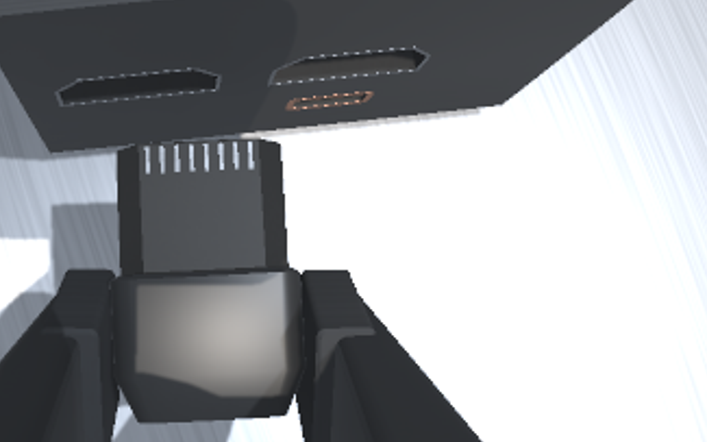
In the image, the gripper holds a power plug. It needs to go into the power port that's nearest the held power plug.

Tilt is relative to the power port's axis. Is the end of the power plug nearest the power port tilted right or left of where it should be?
right

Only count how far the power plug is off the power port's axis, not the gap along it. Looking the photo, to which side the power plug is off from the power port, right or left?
Right

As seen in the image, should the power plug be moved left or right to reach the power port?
Left

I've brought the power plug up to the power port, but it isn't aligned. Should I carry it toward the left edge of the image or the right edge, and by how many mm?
The left edge, 7.4 mm

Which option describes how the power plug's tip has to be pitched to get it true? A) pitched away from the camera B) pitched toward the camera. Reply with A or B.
A

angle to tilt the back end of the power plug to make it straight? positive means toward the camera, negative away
+2°

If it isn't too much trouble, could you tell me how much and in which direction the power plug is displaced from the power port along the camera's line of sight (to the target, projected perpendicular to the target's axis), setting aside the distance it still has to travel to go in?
5.1 mm toward the camera

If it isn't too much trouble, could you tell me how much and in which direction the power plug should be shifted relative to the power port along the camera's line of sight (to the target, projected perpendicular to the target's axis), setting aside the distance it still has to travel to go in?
5.1 mm away from the camera

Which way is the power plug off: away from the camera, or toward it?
toward
